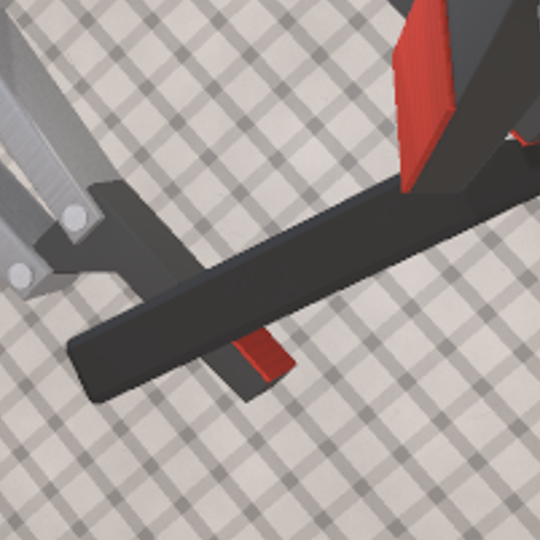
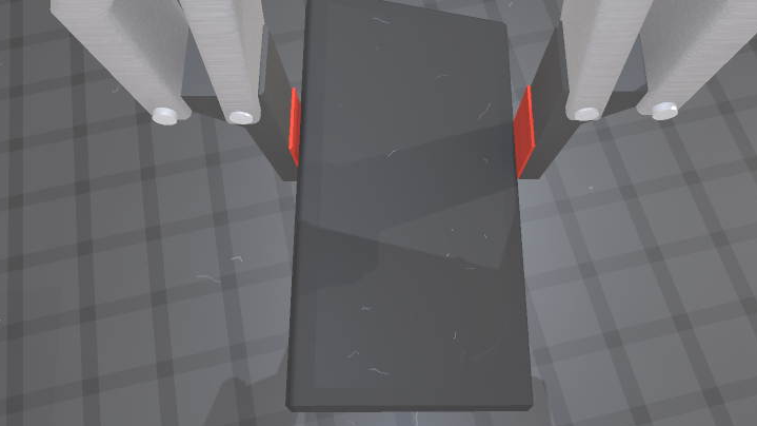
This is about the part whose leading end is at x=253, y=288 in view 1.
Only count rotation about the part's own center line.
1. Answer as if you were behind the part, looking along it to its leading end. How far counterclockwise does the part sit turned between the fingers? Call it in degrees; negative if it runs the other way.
17
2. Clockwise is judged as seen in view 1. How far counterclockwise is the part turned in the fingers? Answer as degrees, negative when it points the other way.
-17
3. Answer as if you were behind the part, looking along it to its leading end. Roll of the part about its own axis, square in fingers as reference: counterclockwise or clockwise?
counterclockwise
